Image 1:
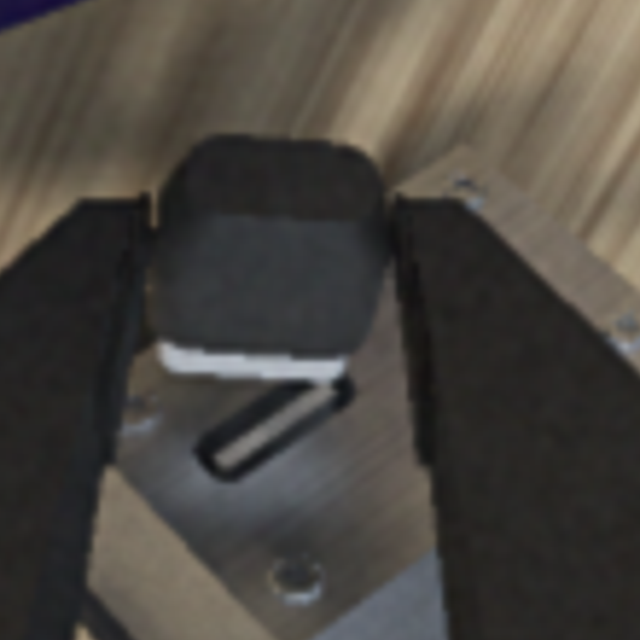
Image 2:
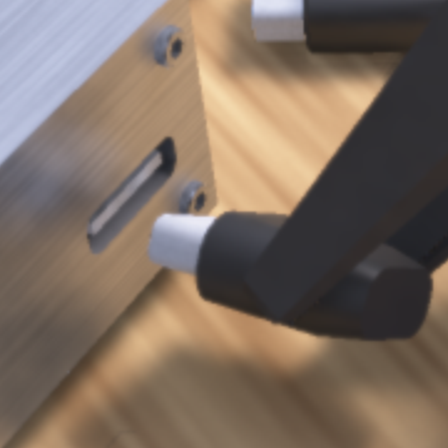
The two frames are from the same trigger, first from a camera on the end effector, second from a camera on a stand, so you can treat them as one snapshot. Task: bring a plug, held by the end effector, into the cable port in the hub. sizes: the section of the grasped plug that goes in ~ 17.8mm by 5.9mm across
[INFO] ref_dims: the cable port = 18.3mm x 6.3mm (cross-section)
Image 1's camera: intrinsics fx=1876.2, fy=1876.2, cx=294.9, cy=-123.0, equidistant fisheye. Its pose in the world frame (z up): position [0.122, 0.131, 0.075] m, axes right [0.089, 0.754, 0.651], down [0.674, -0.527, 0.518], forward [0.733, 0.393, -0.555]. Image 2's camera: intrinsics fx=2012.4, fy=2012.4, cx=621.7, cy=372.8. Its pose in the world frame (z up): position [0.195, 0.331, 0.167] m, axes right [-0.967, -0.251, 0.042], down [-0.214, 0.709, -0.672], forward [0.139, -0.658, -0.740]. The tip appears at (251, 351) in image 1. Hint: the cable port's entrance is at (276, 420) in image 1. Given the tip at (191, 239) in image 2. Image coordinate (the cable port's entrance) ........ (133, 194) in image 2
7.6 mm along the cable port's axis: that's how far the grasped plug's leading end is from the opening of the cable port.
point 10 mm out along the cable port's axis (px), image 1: (279, 364)
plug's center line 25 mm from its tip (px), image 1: (278, 201)
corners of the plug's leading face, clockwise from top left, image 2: (154, 213), (236, 217), (225, 264), (143, 262)
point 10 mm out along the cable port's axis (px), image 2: (205, 221)
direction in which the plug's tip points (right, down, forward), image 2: [-0.90, -0.28, 0.32]
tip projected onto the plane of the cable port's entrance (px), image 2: (137, 219)
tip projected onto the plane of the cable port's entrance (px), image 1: (249, 393)
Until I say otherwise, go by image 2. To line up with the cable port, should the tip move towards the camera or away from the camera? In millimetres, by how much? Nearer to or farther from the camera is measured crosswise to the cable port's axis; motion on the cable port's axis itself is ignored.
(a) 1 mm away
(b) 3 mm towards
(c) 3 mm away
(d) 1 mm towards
b
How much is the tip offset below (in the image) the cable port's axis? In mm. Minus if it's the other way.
3
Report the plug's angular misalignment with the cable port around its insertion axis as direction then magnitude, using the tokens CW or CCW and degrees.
CW 41
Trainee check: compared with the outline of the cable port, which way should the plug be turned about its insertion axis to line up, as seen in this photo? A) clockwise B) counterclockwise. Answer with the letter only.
B
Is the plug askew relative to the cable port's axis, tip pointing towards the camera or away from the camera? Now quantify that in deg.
away, 5°
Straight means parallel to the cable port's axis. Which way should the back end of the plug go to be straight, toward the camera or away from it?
Away from the camera, by 5°.
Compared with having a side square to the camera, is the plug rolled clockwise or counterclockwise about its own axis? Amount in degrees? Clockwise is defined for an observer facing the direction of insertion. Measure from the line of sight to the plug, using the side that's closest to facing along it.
counterclockwise, 8°
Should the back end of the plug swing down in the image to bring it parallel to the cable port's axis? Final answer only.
yes
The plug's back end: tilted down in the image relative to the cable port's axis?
no
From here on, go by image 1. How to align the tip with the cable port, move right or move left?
right
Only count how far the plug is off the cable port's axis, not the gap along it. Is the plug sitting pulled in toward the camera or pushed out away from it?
Pushed out away from the camera, 3 mm.
